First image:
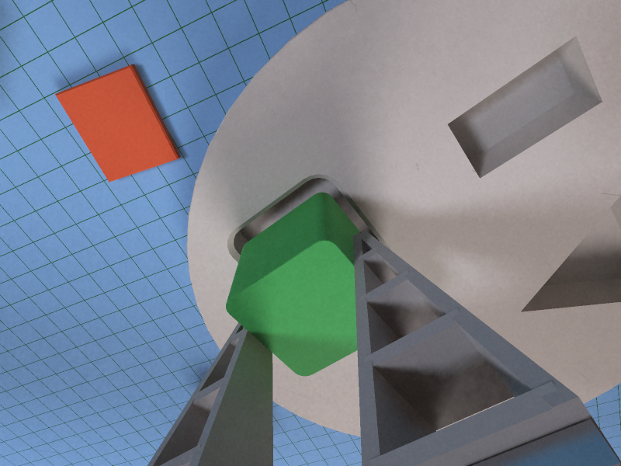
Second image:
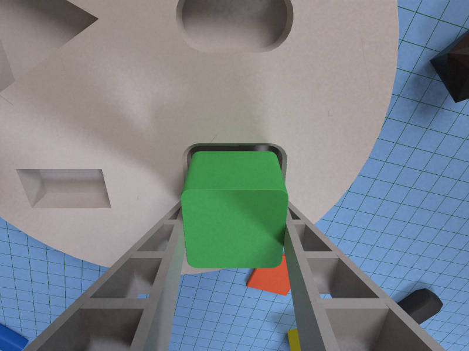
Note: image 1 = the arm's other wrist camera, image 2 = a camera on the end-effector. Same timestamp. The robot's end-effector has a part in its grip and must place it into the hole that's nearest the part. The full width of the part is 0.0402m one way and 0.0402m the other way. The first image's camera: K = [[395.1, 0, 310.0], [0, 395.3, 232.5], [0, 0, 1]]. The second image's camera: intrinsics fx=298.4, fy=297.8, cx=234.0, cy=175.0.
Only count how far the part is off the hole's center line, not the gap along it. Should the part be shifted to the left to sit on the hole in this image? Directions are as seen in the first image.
Yes
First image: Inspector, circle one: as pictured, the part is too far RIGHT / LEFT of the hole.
Right
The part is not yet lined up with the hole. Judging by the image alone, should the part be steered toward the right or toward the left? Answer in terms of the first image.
Toward the left
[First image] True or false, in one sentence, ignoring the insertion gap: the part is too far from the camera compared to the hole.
True, it is too far from the camera.
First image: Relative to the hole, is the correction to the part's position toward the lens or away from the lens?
Toward the lens
